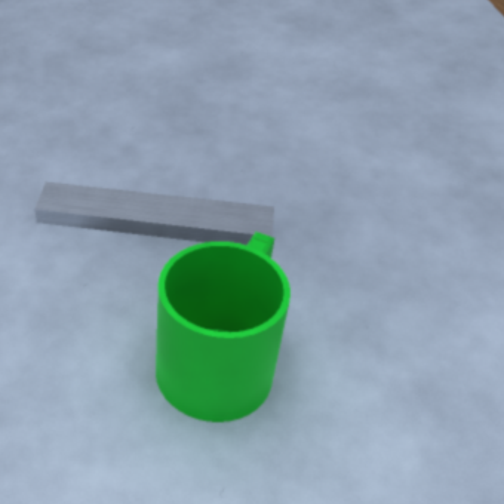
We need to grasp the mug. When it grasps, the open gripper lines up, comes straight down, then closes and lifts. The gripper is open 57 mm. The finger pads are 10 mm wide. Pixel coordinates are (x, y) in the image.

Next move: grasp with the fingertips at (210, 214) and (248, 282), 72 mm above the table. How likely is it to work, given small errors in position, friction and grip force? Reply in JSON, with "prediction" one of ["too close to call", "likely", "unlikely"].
{"prediction": "too close to call"}
